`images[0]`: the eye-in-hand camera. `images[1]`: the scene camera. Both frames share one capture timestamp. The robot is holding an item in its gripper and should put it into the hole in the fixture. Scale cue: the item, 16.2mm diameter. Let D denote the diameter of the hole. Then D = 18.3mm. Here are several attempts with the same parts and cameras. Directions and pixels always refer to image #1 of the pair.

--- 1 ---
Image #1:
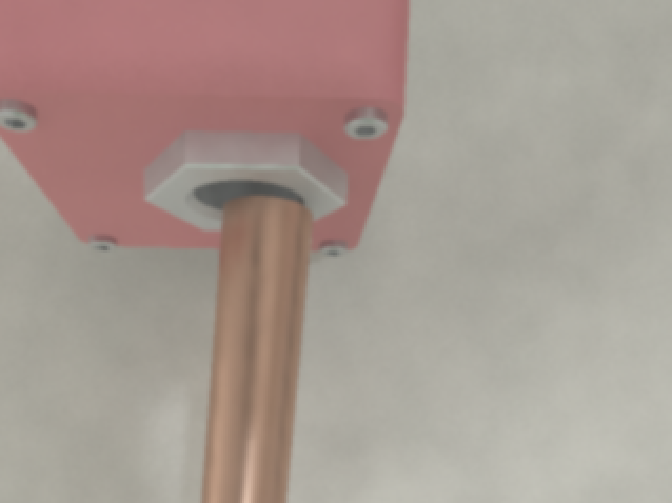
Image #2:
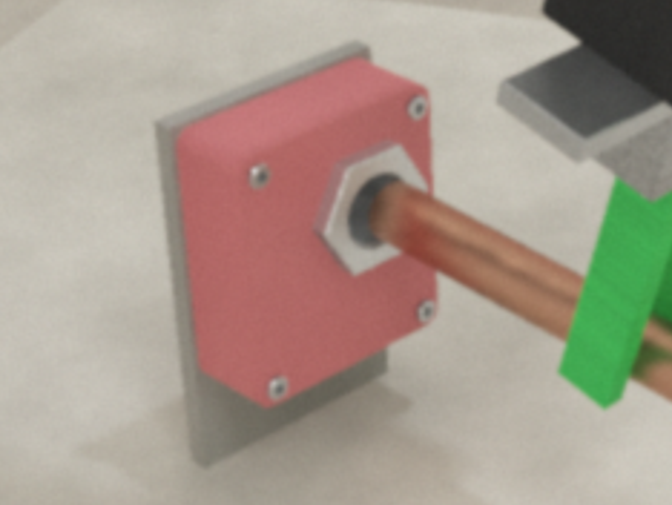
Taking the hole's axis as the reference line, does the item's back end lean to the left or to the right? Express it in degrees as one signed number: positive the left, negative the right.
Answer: 4
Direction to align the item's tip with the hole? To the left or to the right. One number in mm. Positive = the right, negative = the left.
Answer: -4.1
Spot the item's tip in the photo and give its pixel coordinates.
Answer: [268, 213]

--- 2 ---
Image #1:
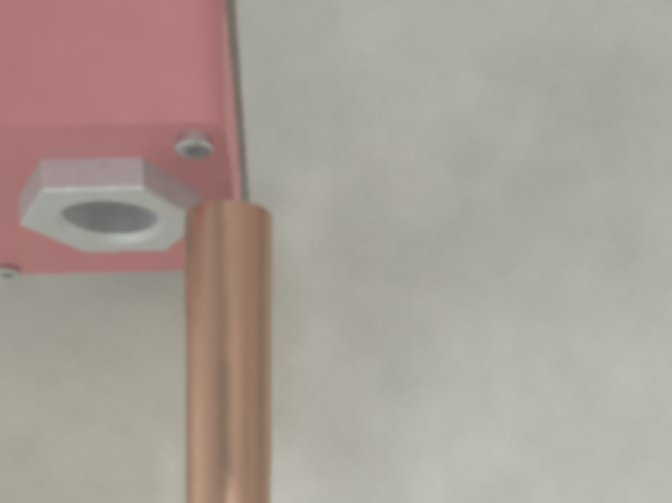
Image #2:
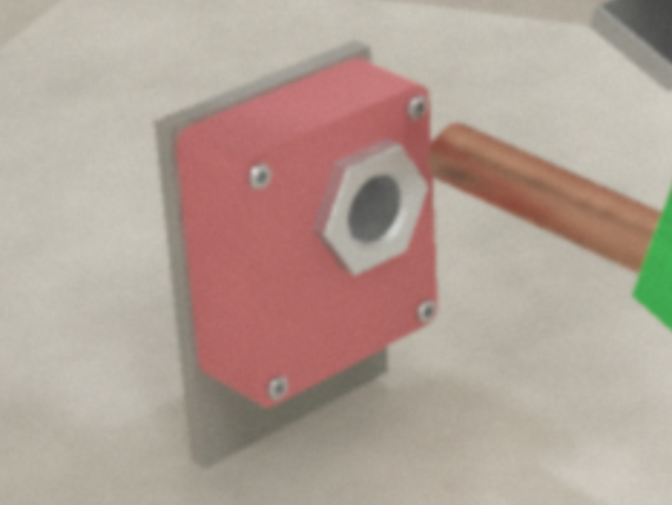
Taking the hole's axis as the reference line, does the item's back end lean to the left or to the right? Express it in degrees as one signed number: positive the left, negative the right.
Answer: 1
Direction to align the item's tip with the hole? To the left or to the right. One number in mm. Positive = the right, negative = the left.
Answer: -22.1
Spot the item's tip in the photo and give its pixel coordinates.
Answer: [228, 218]

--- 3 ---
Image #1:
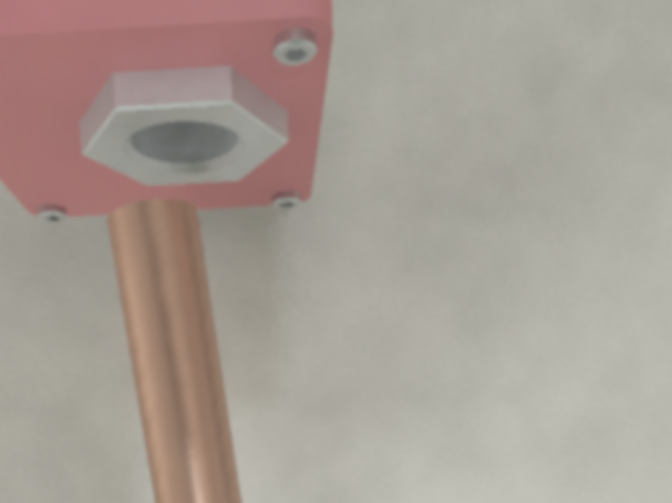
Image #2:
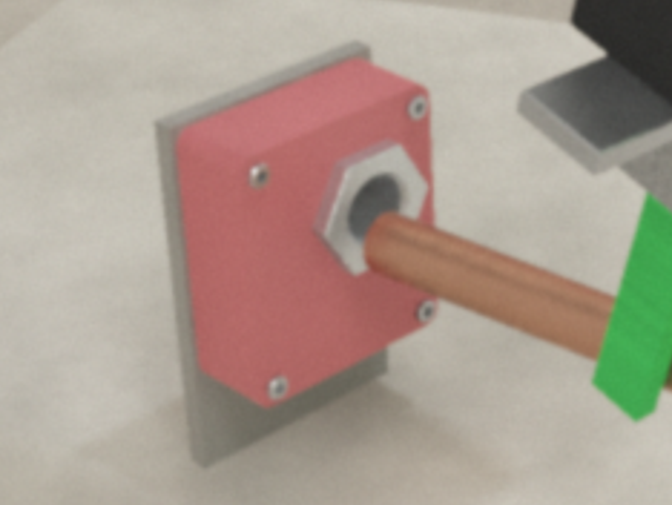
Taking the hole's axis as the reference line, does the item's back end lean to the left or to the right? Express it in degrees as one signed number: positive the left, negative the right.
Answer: -6
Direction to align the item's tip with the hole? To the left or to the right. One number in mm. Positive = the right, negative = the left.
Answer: 6.4
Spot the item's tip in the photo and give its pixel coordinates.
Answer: [152, 216]
